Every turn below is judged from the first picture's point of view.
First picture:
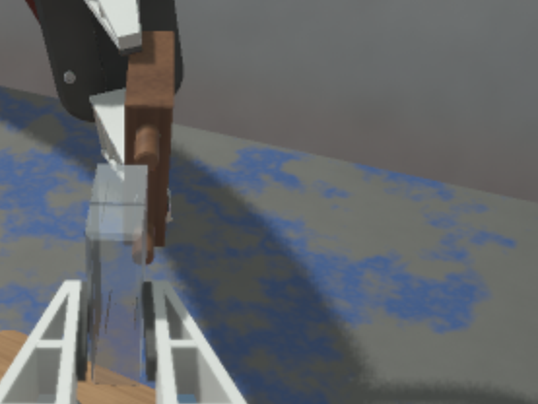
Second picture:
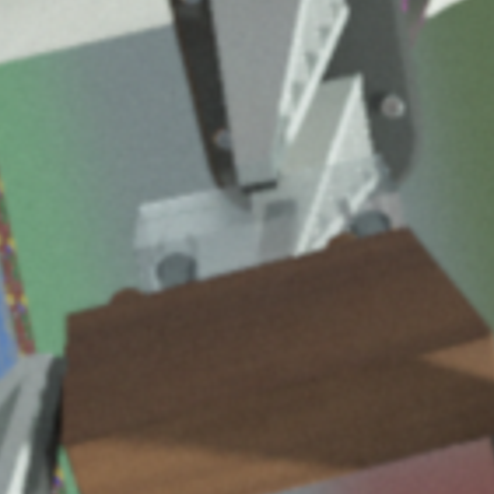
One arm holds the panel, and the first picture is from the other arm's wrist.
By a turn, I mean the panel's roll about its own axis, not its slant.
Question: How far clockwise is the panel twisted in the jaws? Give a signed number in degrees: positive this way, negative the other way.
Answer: 11.4
